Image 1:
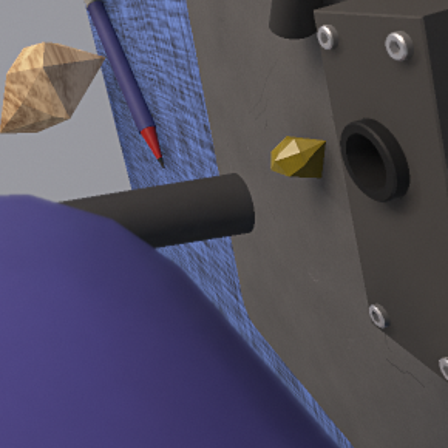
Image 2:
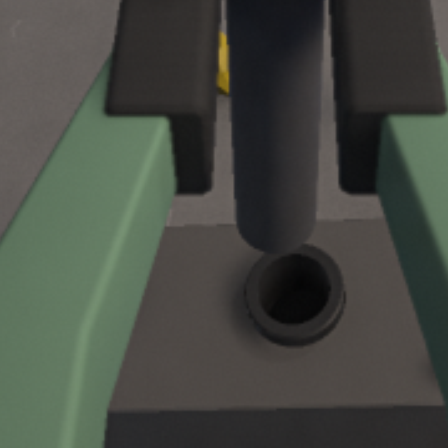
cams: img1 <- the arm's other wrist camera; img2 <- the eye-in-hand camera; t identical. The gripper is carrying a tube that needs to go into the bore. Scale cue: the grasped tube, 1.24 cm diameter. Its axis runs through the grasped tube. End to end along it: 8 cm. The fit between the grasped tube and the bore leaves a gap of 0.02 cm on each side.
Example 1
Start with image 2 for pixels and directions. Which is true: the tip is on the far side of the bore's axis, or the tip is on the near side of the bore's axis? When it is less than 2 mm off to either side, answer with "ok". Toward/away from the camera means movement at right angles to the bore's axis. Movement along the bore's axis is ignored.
near side
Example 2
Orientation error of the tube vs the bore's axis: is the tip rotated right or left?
left
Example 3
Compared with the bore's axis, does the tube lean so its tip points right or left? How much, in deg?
7° left
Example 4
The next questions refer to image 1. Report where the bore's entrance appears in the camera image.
x=365, y=162
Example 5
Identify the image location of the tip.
x=240, y=202
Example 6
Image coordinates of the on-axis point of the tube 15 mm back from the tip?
x=167, y=214
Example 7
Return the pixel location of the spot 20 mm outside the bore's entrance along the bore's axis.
x=271, y=188
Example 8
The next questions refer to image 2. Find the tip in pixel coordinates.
x=275, y=216
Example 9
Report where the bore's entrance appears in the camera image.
x=293, y=288
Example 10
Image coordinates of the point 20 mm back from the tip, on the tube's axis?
x=275, y=137
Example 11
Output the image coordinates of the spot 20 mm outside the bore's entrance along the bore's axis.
x=280, y=225
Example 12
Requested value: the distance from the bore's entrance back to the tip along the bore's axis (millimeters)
28.0
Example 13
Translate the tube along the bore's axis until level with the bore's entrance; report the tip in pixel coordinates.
x=295, y=306
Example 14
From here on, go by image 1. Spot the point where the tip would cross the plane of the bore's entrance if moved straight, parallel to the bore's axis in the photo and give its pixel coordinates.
x=375, y=165
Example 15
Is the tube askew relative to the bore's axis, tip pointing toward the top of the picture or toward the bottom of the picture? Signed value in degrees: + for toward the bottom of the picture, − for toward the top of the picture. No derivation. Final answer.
6
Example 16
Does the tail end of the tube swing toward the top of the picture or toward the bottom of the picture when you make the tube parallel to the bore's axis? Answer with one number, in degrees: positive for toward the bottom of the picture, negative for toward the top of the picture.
6
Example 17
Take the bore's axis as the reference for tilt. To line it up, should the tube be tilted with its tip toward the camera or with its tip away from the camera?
Tilt it 3° with its tip toward the camera.
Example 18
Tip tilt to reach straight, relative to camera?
3° toward the camera.
